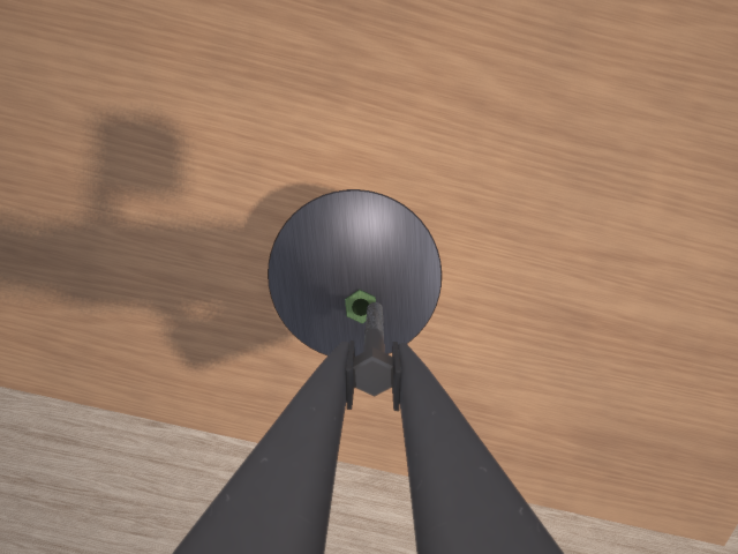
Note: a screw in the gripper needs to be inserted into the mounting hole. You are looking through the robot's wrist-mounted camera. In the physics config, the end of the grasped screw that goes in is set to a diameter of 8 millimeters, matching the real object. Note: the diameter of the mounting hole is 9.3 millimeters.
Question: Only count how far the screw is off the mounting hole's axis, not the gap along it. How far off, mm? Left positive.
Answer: -7.1 mm

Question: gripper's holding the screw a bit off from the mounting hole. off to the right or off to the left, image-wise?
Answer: to the right

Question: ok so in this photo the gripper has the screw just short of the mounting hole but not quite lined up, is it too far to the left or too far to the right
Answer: too far to the right

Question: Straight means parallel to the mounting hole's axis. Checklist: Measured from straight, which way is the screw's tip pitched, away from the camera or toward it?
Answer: The tip is pitched 4.1° toward the camera.

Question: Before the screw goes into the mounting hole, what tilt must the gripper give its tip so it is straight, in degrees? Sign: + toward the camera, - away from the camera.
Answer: -4.1°
